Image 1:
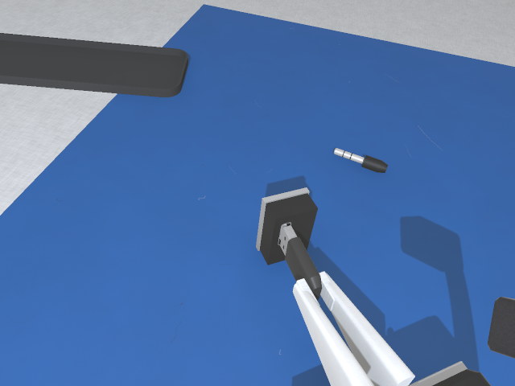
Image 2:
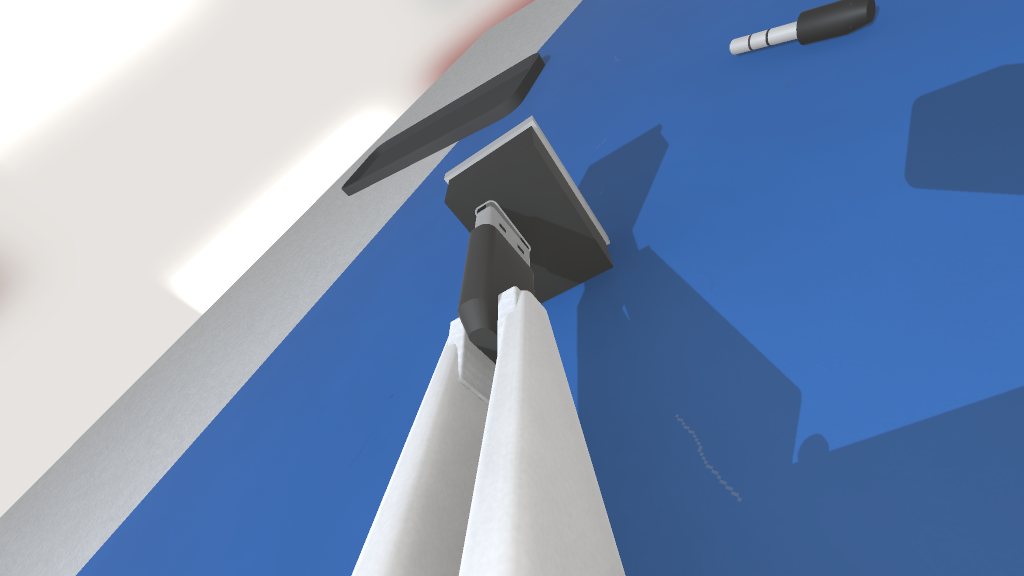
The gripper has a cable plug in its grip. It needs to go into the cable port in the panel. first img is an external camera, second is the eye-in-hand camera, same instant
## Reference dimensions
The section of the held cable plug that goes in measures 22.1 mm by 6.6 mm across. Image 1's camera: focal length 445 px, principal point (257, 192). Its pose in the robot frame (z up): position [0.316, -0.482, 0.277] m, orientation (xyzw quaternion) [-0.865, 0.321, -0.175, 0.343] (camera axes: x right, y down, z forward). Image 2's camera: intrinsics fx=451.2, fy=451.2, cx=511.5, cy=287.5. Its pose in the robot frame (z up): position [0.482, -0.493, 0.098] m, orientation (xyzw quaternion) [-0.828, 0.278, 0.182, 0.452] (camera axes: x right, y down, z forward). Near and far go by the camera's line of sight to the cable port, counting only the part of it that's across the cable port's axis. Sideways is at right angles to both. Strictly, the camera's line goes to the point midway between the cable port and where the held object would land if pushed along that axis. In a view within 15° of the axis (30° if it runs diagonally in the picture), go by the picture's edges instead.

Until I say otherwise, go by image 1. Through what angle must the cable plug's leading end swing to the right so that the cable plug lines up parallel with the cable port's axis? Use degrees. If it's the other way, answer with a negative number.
-2
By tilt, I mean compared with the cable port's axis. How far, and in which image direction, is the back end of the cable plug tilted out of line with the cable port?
2° to the left
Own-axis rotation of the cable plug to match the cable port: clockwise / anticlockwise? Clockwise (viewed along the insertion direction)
Clockwise
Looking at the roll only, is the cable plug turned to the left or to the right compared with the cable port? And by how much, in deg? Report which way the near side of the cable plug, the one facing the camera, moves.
Left, 2°
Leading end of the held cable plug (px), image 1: (285, 235)
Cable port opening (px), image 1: (284, 233)
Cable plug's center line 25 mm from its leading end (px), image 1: (299, 263)
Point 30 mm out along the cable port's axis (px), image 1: (303, 266)
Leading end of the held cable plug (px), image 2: (503, 234)
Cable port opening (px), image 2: (503, 231)
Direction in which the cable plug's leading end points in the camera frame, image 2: [0.02, -0.65, 0.76]
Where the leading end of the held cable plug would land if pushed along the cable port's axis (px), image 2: (503, 231)
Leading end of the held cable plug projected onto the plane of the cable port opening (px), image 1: (284, 234)
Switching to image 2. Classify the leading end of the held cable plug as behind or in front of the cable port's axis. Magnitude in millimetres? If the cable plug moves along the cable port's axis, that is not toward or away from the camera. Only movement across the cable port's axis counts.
0.0 mm
